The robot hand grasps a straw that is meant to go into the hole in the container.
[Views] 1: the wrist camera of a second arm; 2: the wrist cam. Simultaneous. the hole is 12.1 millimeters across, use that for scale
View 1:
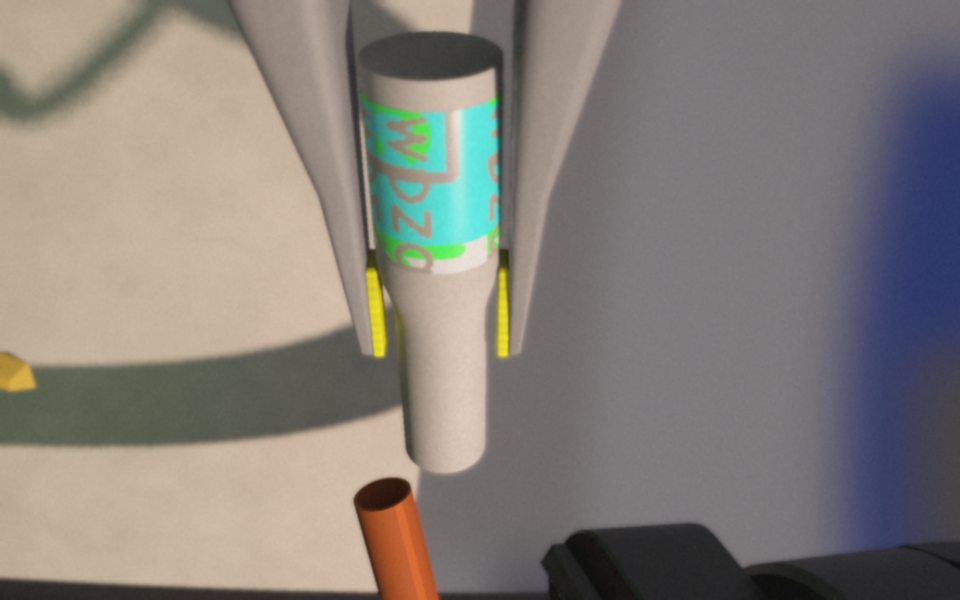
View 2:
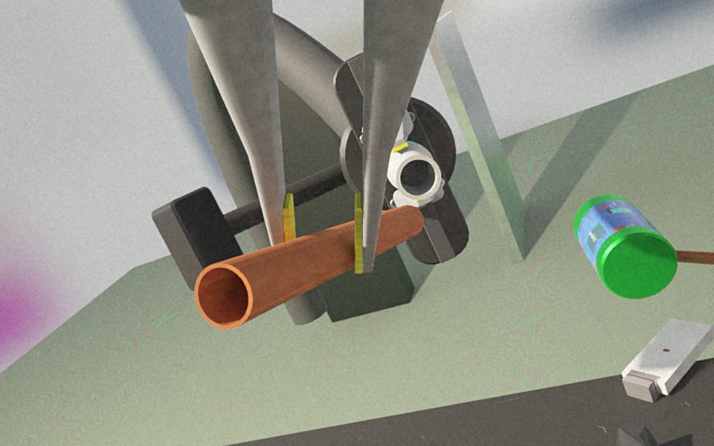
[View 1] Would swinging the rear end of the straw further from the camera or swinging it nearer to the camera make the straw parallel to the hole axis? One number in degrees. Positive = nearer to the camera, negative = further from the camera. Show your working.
Tip at [382, 493]
20 mm back along its center line: [405, 583]
If it were straight, that would be at [389, 562]
The difference has a component of 26.4 px nearer to the camera
At about 4.51 px/mm, that's 26.4 / 4.51 = 5.9 mm
Its rear end leans asin(5.9 / 20) = 17° that way, so its tip points further from the camera
Answer: -17
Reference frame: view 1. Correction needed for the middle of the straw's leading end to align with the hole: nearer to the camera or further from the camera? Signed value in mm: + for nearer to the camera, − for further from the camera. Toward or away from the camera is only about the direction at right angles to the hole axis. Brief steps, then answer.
Tip at [382, 493], hole at [445, 442]
Gap along the axis ≈ 3.6 mm
Pushed straight in, it lands at [380, 480]
Its miss has a component of 31.8 px nearer to the camera
Scale that way ≈ 4.15 px/mm
Offset = 31.8 / 4.15 = 7.7 mm
Answer: -7.7
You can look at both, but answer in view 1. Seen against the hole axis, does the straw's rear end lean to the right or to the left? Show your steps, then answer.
Tip at [382, 493]
20 mm back along its center line: [405, 583]
If it were straight, that would be at [389, 562]
The difference has a component of 15.4 px to the right
At about 5.29 px/mm, that's 15.4 / 5.29 = 2.9 mm
Its rear end leans asin(2.9 / 20) = 8° that way, so its tip points to the left
Answer: right
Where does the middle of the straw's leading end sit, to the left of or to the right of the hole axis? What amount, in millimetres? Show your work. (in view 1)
Tip at [382, 493], hole at [445, 442]
Gap along the axis ≈ 3.6 mm
Pushed straight in, it lands at [380, 480]
Its miss has a component of 66.9 px to the left
Scale that way ≈ 5.56 px/mm
Offset = 66.9 / 5.56 = 12.0 mm
Answer: left, 12.0 mm
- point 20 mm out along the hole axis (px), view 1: [447, 512]
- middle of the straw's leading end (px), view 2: [408, 221]
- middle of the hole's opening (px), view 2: [418, 177]
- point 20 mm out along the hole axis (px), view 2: [423, 183]
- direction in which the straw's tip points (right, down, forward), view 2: [0.35, -0.11, 0.93]
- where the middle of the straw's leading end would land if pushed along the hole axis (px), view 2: [407, 219]
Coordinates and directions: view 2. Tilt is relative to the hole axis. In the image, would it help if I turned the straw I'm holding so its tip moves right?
No
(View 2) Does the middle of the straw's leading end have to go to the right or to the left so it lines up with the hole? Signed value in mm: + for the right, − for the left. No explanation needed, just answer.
3.4
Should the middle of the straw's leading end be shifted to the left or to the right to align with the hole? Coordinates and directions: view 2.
right
